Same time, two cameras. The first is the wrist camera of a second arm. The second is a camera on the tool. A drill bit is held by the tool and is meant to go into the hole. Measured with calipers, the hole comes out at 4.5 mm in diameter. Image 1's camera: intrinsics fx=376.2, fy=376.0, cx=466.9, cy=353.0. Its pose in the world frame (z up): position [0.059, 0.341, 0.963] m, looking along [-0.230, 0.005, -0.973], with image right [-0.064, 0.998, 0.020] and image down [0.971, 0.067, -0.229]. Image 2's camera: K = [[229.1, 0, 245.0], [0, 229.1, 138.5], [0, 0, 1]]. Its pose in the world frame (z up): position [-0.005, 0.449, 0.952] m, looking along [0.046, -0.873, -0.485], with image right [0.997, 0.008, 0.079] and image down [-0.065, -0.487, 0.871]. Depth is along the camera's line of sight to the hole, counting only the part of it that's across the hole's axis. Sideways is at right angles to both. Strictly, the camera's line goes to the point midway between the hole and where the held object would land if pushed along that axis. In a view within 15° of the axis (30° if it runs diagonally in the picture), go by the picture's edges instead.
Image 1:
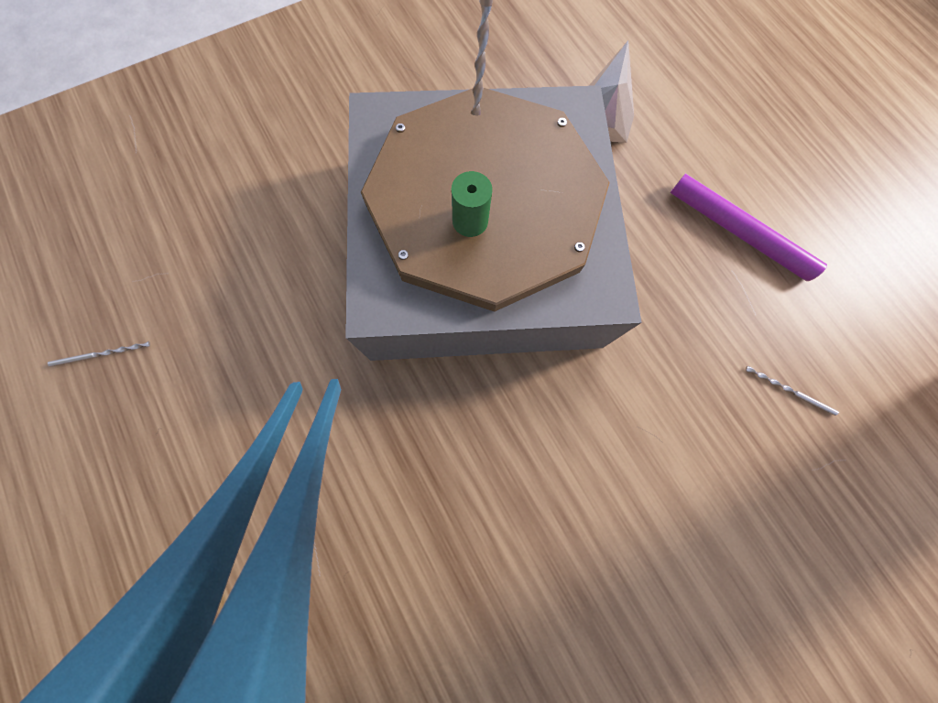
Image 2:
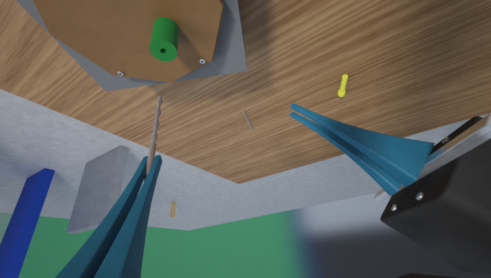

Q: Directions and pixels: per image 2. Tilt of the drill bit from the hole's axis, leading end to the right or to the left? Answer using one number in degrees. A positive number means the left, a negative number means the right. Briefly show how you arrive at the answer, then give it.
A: Leading end at (160, 97)
30 mm back along its center line: (154, 139)
If it were straight, that would be at (154, 140)
The difference has a component of 1.0 px to the left
At about 1.97 px/mm, that's 1.0 / 1.97 = 0.5 mm
Its back end leans asin(0.5 / 30) = 1° that way, so its leading end points to the right
So: -1

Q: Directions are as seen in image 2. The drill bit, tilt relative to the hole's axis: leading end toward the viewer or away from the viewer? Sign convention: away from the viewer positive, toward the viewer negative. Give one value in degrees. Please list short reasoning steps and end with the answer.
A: If it were straight, the drill bit would be seen about 52° from end-on
It's seen about 50° from end-on
Its back end leans 52 - 50 = 2° toward the viewer, so its leading end points away from the viewer
So: 2

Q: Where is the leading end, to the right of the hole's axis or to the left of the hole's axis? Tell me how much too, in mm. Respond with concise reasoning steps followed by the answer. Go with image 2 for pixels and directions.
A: Leading end at (160, 97), hole at (163, 51)
Gap along the axis ≈ 41.2 mm
Pushed straight in, it lands at (166, 51)
Its miss has a component of 2.7 px to the right
Scale that way ≈ 1.55 px/mm
Offset = 2.7 / 1.55 = 1.7 mm
So: 1.7 mm right
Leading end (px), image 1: (475, 113)
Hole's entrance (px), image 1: (471, 188)
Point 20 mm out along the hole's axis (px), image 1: (473, 155)
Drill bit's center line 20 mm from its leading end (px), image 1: (481, 54)
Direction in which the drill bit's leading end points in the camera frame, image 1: [-0.06, 0.23, 0.97]
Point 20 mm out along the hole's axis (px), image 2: (160, 72)
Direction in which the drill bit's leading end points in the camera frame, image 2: [-0.08, -0.85, 0.52]
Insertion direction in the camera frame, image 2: [-0.08, -0.87, 0.48]
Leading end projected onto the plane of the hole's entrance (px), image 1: (471, 192)
